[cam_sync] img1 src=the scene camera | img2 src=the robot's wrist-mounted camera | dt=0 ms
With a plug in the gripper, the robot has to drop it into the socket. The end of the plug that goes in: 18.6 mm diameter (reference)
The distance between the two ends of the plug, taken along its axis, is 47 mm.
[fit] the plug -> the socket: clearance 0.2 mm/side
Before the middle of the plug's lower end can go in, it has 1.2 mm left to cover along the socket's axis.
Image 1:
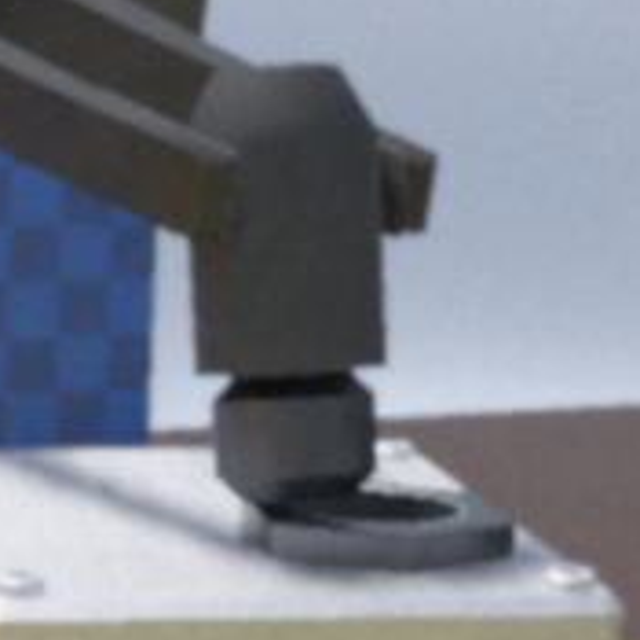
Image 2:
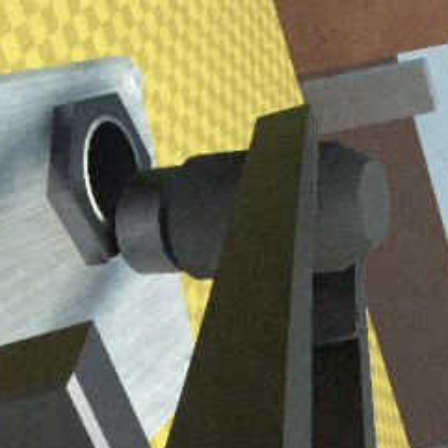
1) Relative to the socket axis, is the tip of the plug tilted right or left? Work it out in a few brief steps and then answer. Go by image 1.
Tip at [298, 497]
30 mm back along its center line: [284, 226]
If it were straight, that would be at [312, 227]
The difference has a component of 28.5 px left
At about 9.07 px/mm, that's 28.5 / 9.07 = 3.1 mm
Its rear end leans asin(3.1 / 30) = 6° that way, so its tip points right
=> Right

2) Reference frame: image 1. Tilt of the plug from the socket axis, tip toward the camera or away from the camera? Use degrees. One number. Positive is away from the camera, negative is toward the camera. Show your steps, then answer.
If it were straight, the plug would be seen about 78° from end-on
It's seen about 86° from end-on
Its rear end leans 86 - 78 = 8° away from the camera, so its tip points toward the camera
=> -8

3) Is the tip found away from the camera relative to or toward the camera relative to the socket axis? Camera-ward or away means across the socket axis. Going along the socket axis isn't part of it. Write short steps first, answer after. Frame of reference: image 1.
Image 1: tip at [298, 497], socket at [375, 506]
Image 2: tip at [133, 222], socket at [114, 173]
Let g be the gap along the axis, d the offset away from image 1's camera, and s the offset to the right in image 1
s ≈ -8.9 mm
In image 1 it looks 0.5 mm out along the axis: 0.98 g + 0.2 d = 0.5
In image 2 it looks 1.8 mm out along the axis: 0.89 g - 0.45 d + 0.07 s = 1.8
Solving: g = 1.1 mm, d = -3.1 mm
=> Toward
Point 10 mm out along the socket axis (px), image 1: [381, 419]
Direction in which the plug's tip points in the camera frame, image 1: [0.06, 0.99, 0.14]
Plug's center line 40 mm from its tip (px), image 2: [337, 205]
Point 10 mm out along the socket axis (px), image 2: [166, 163]
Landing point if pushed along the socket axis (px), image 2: [127, 223]
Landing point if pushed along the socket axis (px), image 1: [297, 507]

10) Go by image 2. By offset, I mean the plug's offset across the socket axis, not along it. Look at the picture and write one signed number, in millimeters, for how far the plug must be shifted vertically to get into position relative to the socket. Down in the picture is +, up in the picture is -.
-9.2 mm

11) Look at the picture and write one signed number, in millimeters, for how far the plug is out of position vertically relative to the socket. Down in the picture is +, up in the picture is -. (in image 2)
+9.2 mm
